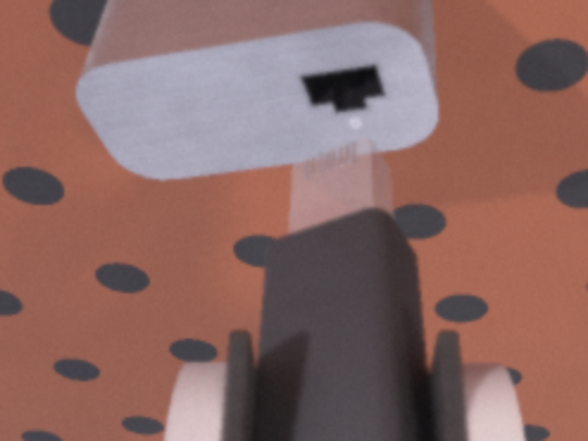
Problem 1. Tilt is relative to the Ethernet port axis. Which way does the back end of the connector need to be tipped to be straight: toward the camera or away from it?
The back end needs to be tipped away from the camera.
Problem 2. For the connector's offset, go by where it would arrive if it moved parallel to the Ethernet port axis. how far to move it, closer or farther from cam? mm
farther, 2.0 mm
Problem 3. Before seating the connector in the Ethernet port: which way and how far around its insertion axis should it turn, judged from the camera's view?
clockwise 12°
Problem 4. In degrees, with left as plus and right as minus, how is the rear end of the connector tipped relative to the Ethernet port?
-2°
